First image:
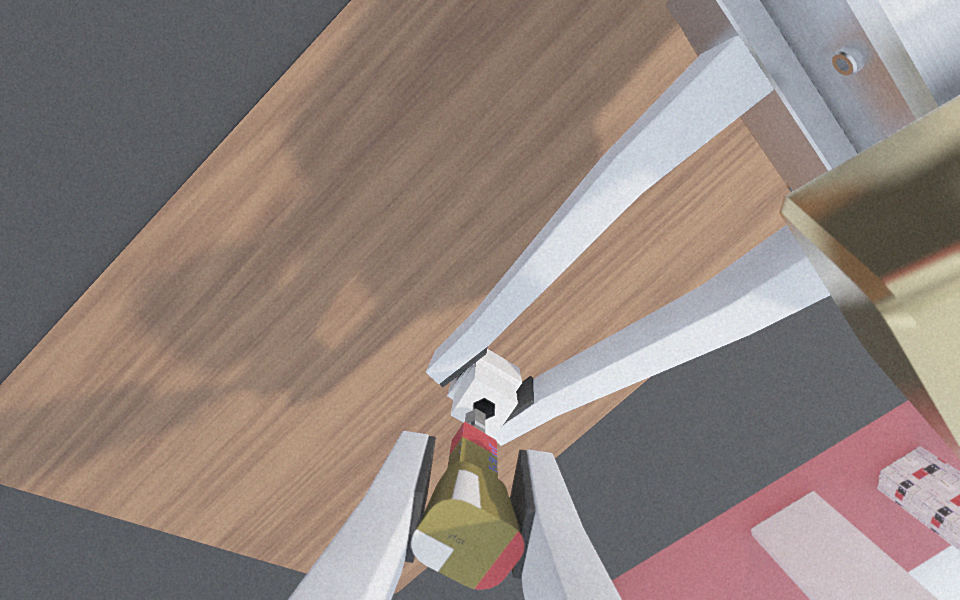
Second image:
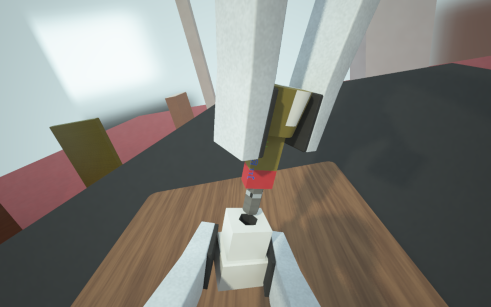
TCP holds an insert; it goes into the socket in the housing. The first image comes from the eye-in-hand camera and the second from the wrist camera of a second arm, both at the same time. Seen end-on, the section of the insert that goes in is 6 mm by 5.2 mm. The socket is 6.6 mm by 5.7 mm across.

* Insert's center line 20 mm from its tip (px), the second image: [262, 158]
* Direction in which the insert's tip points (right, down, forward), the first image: [0.02, -0.22, 0.97]
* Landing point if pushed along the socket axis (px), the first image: [475, 414]
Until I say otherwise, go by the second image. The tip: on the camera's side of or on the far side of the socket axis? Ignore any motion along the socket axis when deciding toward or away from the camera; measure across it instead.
Far side
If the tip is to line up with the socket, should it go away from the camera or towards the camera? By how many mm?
2.6 mm towards
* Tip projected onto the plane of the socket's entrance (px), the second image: [249, 214]
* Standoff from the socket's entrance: 1.6 mm
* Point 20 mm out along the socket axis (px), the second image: [260, 166]
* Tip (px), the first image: [475, 417]
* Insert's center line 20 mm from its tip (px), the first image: [472, 463]
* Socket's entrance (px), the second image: [248, 219]
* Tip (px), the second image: [250, 210]
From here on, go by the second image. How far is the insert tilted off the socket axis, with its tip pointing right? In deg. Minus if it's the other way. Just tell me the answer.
0
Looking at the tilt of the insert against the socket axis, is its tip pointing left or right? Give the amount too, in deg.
0°
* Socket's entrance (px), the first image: [483, 409]
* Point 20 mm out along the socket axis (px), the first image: [482, 453]
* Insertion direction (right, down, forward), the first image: [0.02, -0.22, 0.97]
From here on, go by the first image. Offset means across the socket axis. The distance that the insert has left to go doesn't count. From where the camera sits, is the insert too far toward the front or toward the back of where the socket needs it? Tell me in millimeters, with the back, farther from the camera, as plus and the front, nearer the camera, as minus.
+1.6 mm
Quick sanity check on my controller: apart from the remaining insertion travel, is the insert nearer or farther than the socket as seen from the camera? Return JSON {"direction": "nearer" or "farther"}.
{"direction": "farther"}
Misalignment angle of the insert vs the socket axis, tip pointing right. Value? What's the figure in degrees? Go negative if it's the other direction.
0
